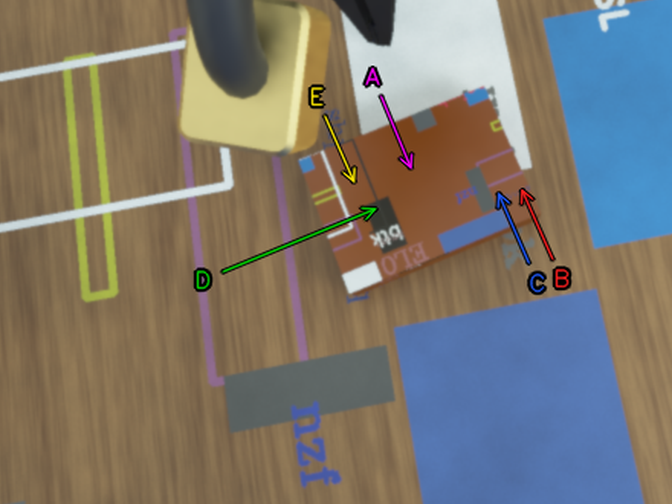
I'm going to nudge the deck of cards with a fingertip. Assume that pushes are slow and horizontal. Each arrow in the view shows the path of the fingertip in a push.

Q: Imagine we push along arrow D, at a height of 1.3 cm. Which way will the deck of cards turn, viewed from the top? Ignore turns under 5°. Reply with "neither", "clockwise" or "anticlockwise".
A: neither
